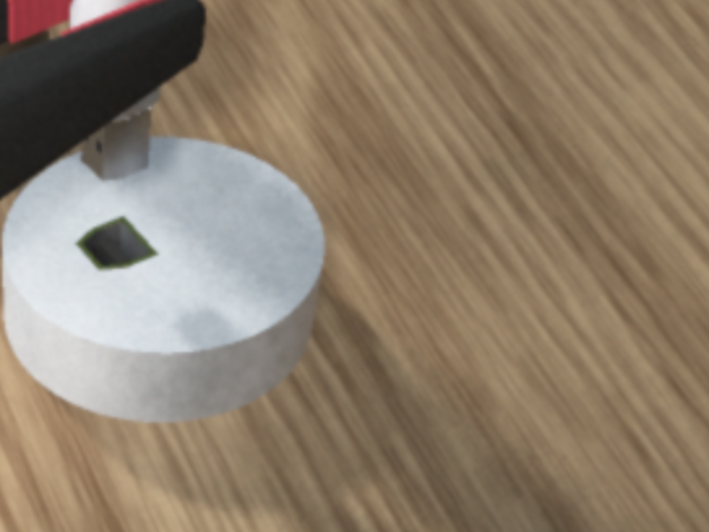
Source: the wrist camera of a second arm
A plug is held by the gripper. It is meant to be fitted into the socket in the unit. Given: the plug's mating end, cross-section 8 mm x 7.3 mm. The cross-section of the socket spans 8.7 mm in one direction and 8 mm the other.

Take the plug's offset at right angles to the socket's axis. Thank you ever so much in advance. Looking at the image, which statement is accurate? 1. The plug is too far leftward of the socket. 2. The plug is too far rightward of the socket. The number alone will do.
1
